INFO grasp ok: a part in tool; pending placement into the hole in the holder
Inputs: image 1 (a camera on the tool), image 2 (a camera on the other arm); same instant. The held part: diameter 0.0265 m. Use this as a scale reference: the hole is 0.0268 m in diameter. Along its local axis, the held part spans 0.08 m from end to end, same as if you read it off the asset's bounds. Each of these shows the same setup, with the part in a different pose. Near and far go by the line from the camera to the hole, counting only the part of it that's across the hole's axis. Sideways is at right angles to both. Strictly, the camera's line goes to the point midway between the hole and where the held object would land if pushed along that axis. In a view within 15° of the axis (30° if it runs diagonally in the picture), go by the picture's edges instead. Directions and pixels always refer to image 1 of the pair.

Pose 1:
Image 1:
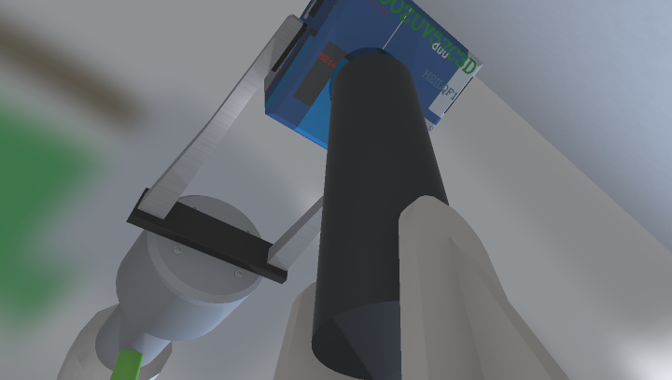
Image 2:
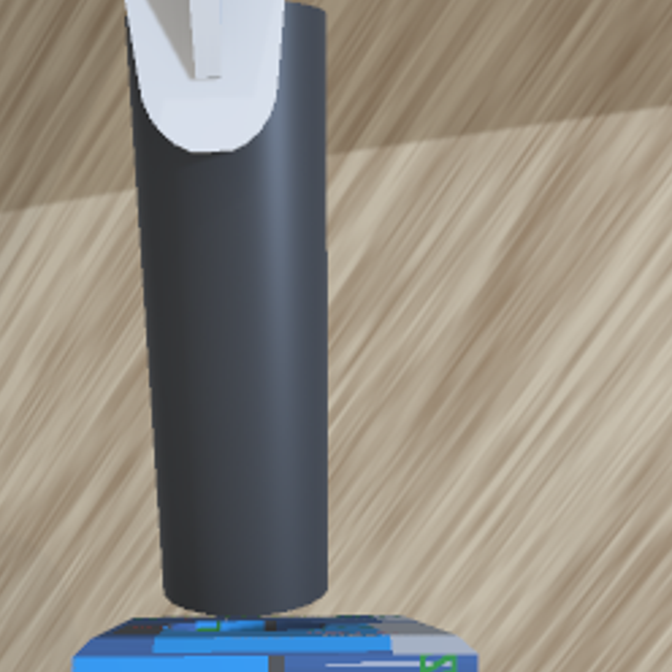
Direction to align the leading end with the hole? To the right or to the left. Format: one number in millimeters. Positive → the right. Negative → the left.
0
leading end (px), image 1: (373, 92)
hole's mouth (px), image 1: (368, 87)

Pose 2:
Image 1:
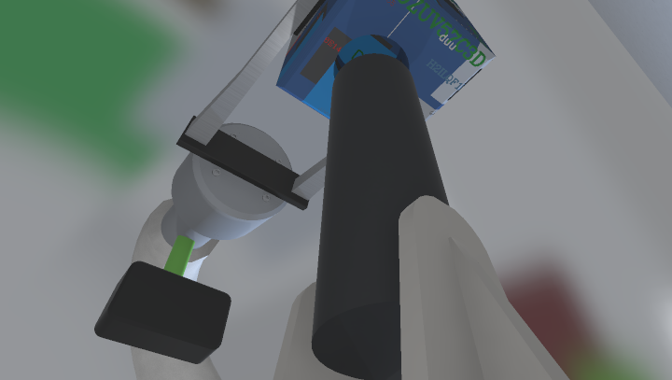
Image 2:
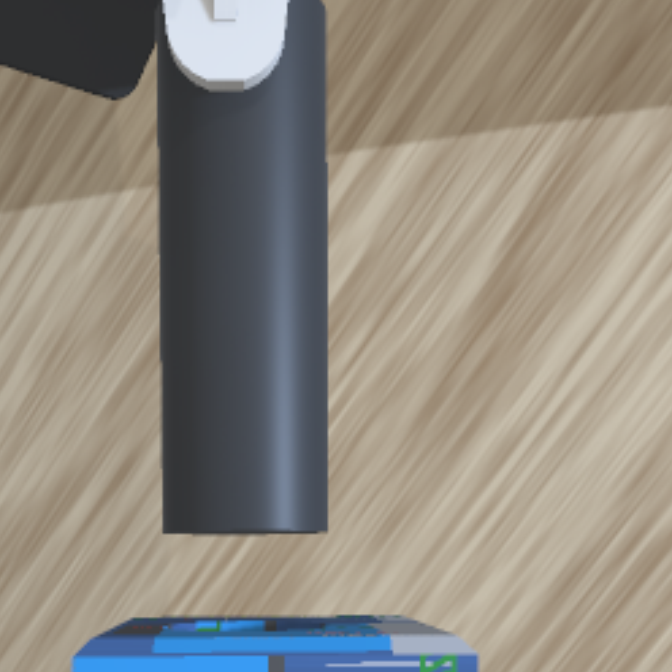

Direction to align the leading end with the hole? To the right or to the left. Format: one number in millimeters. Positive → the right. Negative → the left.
0
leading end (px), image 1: (373, 92)
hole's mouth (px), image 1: (371, 71)

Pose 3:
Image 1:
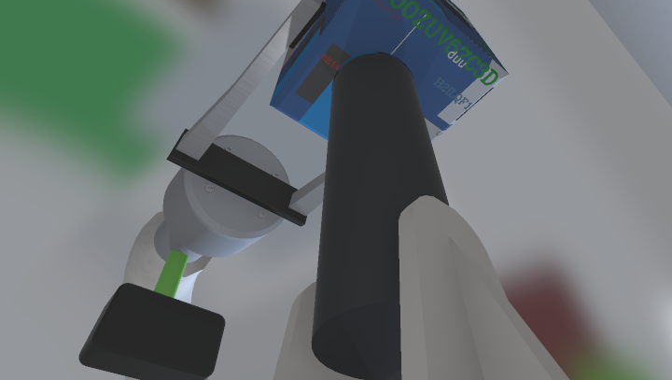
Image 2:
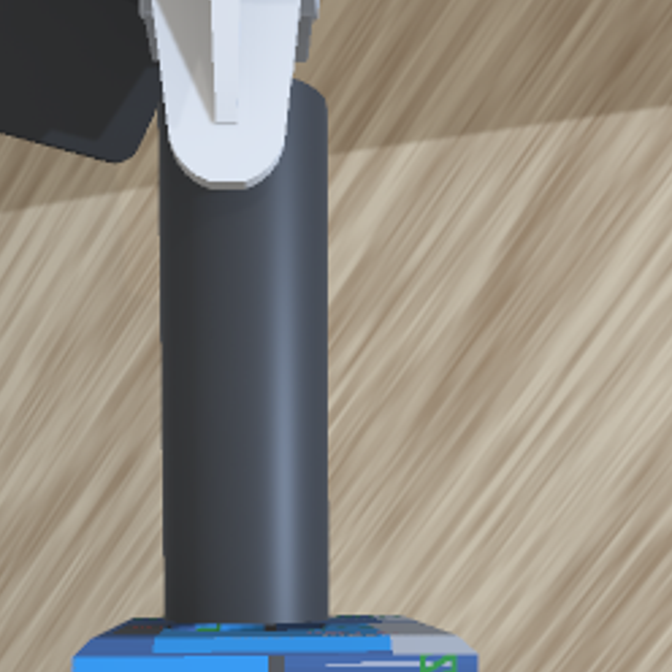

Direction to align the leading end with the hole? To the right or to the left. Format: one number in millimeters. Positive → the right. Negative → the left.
0
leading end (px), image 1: (373, 92)
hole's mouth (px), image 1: (373, 90)

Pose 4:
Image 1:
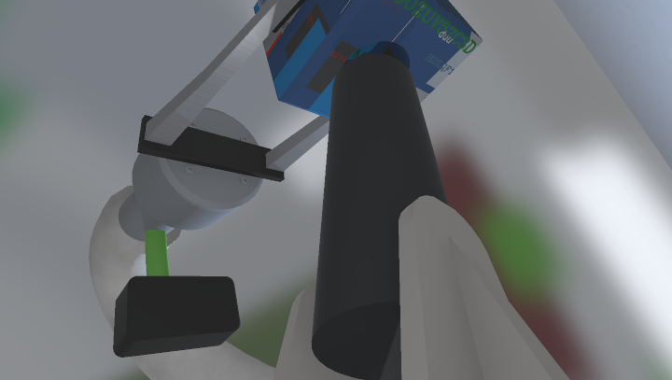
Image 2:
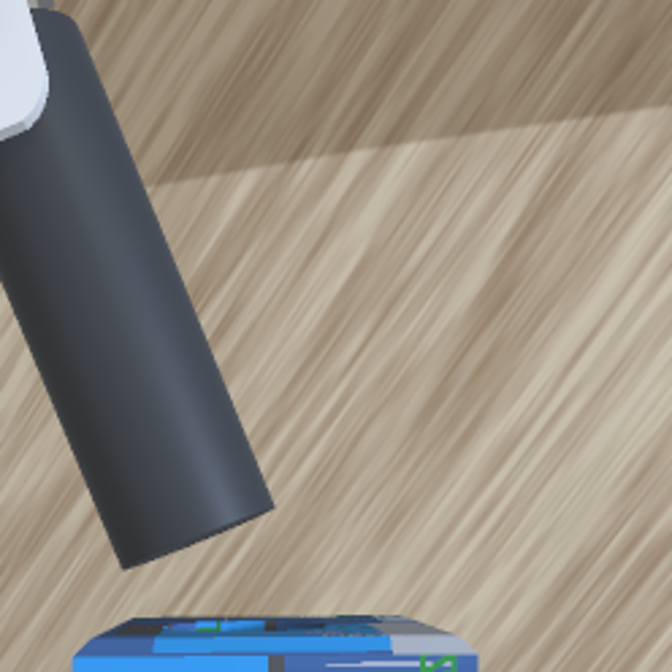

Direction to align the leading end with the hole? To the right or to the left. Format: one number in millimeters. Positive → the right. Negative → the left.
3
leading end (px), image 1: (373, 92)
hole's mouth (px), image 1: (374, 73)

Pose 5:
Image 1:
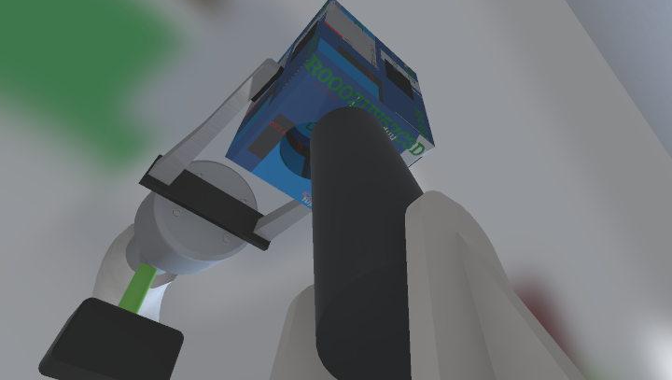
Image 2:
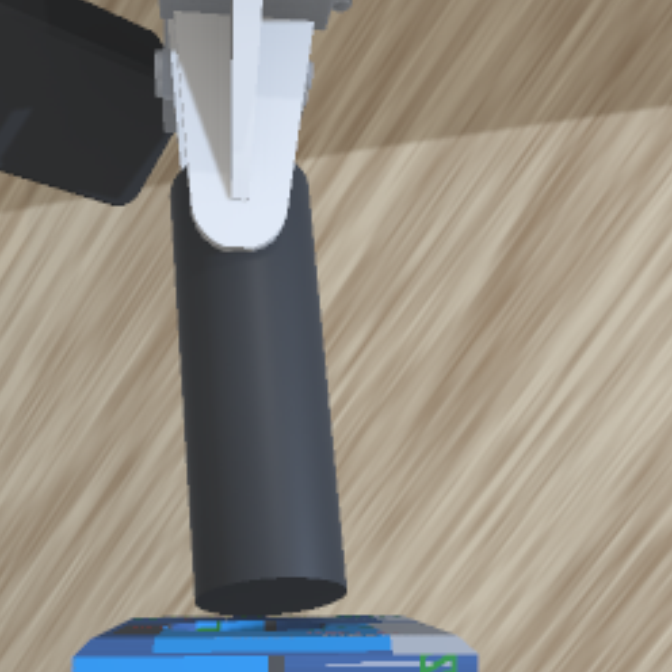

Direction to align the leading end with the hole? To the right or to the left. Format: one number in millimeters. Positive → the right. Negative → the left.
-11
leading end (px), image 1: (348, 143)
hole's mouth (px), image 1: (315, 152)
